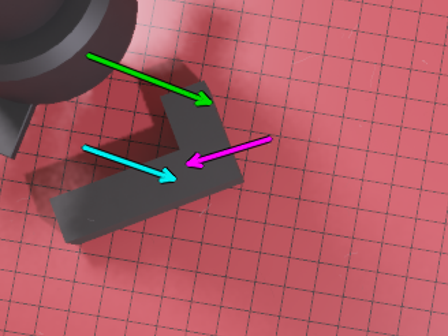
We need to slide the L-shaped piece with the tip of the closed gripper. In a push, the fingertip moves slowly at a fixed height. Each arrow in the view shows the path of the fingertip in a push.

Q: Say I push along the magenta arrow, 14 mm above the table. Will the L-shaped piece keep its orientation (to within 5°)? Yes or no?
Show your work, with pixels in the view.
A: The push goes from (269, 139) to (189, 163).
In the view, it goes mostly left.
The center of mass is at (160, 173).
The push's line passes through the center of mass.
Pushing left, through the center of mass, slides it with almost no turn.
Answer: Yes
